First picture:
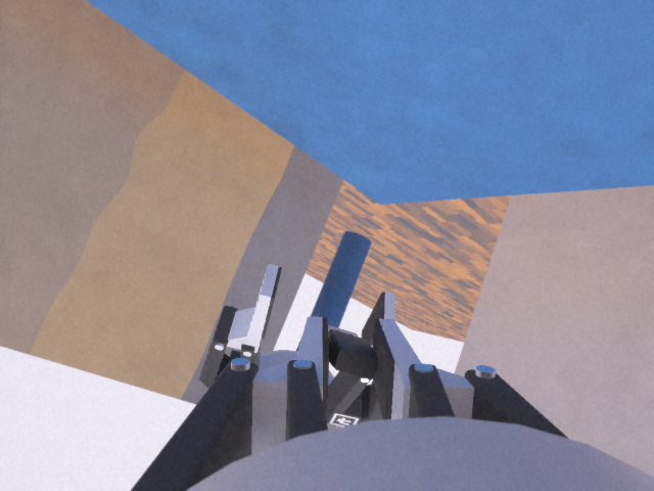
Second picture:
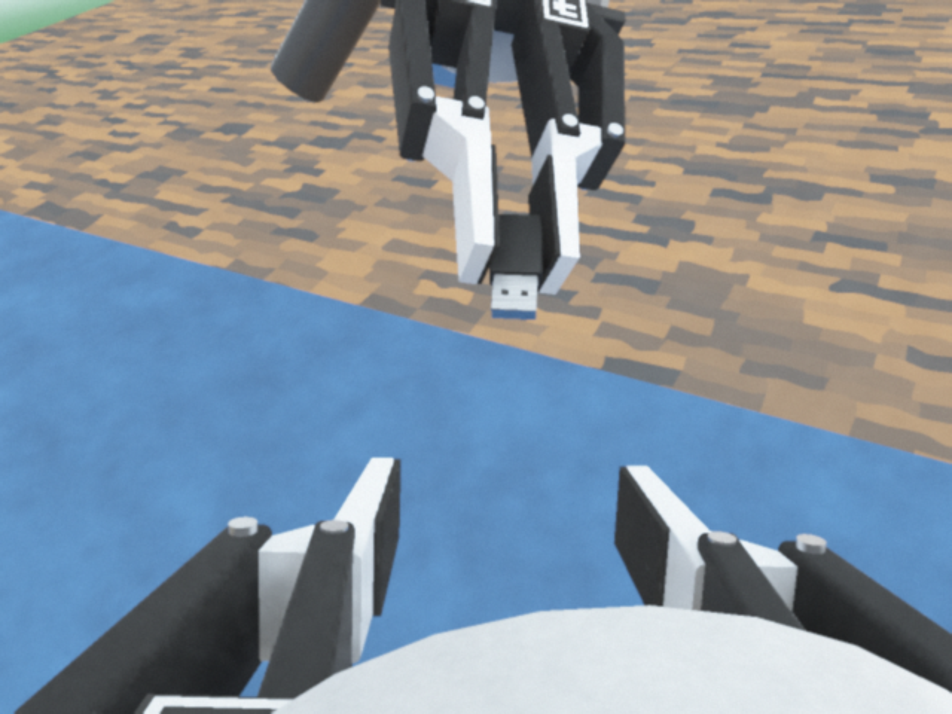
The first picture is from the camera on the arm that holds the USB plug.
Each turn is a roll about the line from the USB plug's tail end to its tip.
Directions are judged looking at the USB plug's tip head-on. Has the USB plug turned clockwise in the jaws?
no
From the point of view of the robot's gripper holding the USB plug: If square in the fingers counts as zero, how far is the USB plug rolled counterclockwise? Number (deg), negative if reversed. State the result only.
-16.1
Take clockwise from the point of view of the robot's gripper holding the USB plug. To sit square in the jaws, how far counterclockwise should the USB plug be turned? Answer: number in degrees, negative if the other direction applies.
16.1
